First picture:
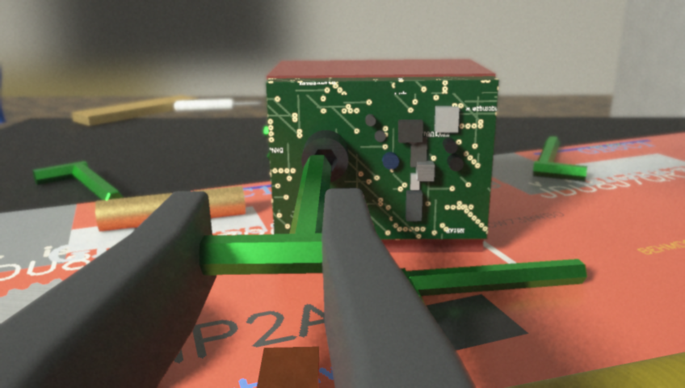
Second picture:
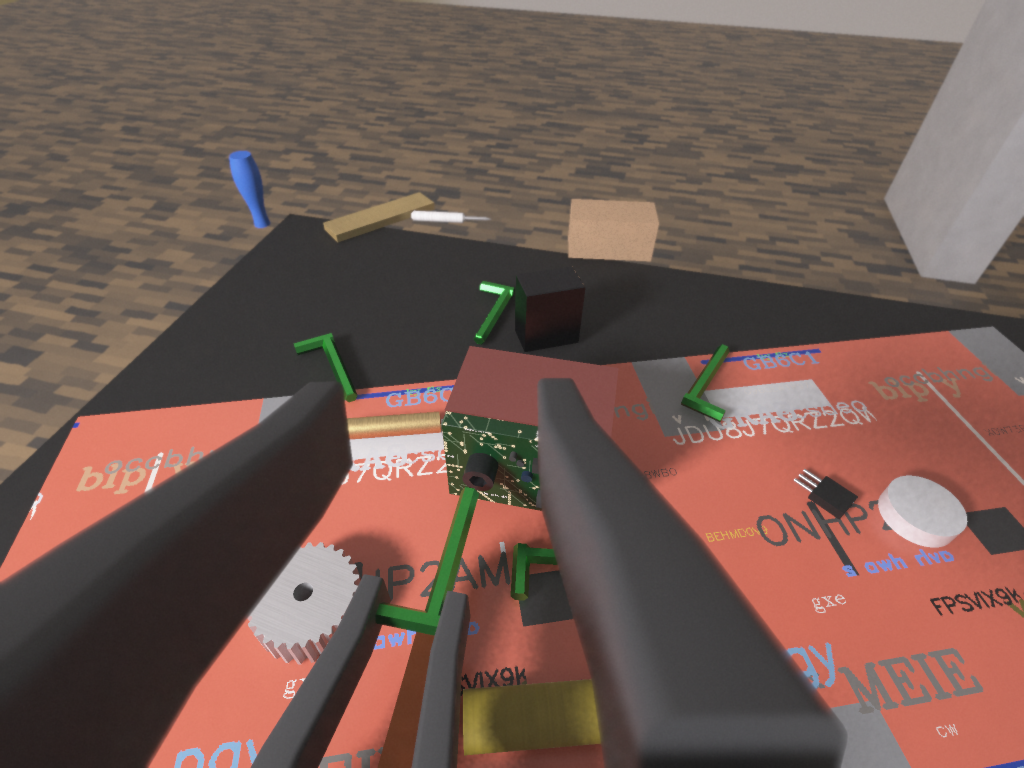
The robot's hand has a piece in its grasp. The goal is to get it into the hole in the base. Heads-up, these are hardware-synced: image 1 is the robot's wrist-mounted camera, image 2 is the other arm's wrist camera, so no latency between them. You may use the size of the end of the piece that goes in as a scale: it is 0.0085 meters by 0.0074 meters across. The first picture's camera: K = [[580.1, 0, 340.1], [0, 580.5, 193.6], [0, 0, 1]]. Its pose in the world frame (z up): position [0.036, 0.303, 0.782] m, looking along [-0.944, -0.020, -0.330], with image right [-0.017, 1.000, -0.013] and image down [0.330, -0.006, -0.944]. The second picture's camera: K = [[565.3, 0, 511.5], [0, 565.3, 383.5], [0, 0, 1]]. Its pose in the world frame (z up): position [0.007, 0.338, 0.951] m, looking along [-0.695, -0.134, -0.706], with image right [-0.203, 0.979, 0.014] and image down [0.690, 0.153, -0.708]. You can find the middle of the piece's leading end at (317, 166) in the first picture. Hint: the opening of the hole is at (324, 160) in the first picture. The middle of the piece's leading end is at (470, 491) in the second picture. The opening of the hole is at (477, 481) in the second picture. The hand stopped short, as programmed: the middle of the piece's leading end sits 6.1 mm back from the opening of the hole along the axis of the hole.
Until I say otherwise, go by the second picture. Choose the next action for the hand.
Move the piece 2 mm right. Then push it straight in.
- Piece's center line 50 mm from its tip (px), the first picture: (308, 231)
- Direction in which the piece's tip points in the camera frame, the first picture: [0.01, -0.35, 0.94]
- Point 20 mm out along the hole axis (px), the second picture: (466, 517)
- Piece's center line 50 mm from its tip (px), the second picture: (440, 595)
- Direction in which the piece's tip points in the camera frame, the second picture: [0.19, -0.70, 0.68]
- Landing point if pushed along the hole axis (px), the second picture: (473, 480)
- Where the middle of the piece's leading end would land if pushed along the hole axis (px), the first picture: (318, 160)

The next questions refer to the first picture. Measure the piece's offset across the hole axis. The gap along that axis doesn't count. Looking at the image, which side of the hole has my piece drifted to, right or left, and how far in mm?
Left, 2 mm

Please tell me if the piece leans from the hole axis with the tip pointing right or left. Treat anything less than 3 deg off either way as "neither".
neither
